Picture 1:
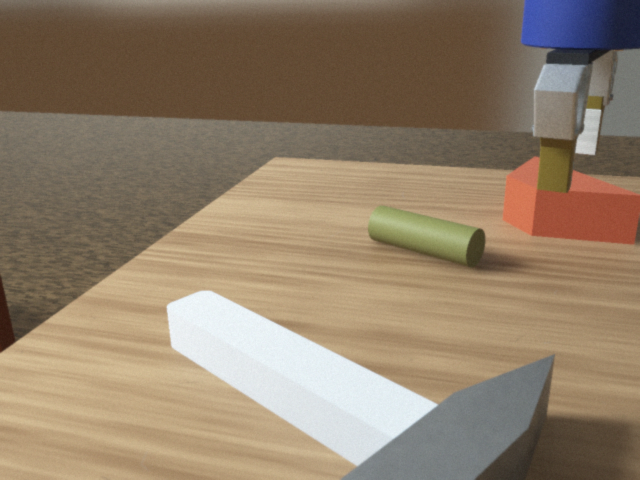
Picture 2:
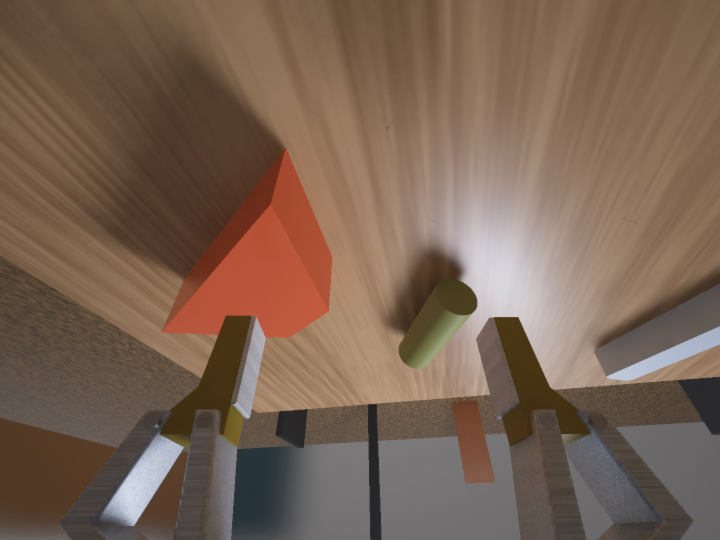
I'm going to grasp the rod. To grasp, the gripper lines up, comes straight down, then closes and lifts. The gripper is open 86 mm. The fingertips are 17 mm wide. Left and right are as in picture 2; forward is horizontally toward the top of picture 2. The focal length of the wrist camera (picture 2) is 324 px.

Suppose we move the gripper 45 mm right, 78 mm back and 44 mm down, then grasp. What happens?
It's held firmly, and lifts cleanly.

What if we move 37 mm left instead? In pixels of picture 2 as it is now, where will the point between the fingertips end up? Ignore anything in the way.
(277, 328)

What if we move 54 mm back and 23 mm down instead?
(368, 338)

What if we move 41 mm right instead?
(477, 327)

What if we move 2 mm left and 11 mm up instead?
(368, 355)

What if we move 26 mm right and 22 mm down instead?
(431, 282)

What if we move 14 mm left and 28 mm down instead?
(338, 271)

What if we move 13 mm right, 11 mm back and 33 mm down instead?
(396, 278)

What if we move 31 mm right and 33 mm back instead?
(435, 361)
